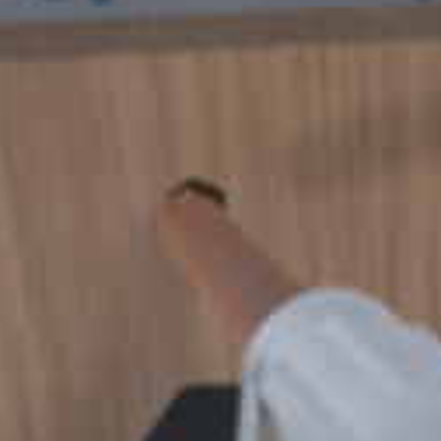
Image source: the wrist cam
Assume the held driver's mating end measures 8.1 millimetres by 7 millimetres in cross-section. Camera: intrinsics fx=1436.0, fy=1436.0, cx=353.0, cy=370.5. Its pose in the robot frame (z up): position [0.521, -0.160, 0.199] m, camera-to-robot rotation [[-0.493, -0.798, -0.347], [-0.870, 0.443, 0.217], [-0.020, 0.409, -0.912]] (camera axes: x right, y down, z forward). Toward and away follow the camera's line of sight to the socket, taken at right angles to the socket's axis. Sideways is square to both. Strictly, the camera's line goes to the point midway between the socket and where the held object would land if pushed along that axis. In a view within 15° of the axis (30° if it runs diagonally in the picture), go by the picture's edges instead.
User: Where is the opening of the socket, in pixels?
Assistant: (196, 209)
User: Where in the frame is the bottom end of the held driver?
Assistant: (186, 220)
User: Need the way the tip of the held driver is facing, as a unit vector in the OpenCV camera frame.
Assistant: [-0.34, -0.35, 0.87]
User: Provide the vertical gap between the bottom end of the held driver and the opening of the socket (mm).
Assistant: 9 mm
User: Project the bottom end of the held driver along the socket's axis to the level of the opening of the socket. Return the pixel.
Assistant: (195, 198)
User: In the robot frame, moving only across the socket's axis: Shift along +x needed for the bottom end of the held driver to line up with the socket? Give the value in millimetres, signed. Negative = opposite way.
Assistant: -1
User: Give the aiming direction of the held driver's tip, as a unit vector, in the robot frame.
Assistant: [0.14, 0.33, -0.93]
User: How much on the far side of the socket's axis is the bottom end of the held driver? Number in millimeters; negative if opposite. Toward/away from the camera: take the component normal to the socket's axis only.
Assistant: -1
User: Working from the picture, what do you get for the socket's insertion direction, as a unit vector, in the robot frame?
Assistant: [0.00, 0.00, -1.00]
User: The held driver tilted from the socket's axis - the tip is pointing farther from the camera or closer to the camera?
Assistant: Farther
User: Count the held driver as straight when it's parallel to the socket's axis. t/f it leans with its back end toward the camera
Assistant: true
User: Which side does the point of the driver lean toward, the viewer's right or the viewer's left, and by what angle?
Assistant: The viewer's left, 18°
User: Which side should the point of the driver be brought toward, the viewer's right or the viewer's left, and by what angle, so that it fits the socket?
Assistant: The viewer's right, 18°
